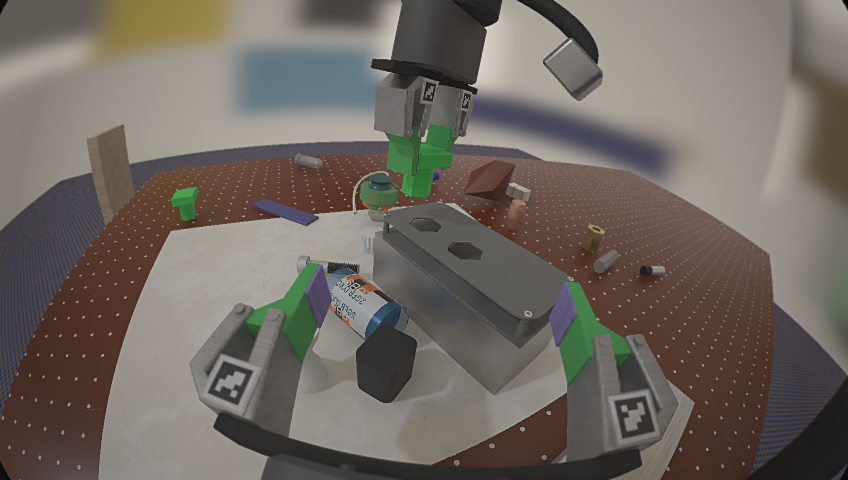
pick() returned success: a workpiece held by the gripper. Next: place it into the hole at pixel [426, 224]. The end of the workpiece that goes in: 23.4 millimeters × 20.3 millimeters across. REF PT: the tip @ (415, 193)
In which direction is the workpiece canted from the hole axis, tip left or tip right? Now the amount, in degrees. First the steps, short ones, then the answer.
Tip at (415, 193)
30 mm back along its center line: (421, 157)
If it were straight, that would be at (420, 157)
The difference has a component of 1.2 px right
At about 1.32 px/mm, that's 1.2 / 1.32 = 0.9 mm
Its top leans asin(0.9 / 30) = 2° that way, so its tip points left
Answer: left, 2°
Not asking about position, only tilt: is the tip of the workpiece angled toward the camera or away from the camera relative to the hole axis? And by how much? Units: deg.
toward, 2°
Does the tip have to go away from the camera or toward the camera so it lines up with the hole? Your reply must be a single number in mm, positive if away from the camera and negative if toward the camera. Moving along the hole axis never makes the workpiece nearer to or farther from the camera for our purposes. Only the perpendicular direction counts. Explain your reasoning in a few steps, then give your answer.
Tip at (415, 193), hole at (426, 224)
Gap along the axis ≈ 19.8 mm
Pushed straight in, it lands at (413, 216)
Its miss has a component of 6.1 px away from the camera
Scale that way ≈ 0.54 px/mm
Offset = 6.1 / 0.54 = 11.3 mm
Answer: -11.3
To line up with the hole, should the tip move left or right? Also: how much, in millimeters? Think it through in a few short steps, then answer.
Tip at (415, 193), hole at (426, 224)
Gap along the axis ≈ 19.8 mm
Pushed straight in, it lands at (413, 216)
Its miss has a component of 14.1 px left
Scale that way ≈ 1.24 px/mm
Offset = 14.1 / 1.24 = 11.4 mm
Answer: right, 11.4 mm
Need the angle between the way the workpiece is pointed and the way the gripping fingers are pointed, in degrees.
2°
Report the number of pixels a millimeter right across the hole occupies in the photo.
1.3
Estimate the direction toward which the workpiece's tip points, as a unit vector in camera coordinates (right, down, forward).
[-0.16, 0.87, 0.46]
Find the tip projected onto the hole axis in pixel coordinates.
(429, 200)
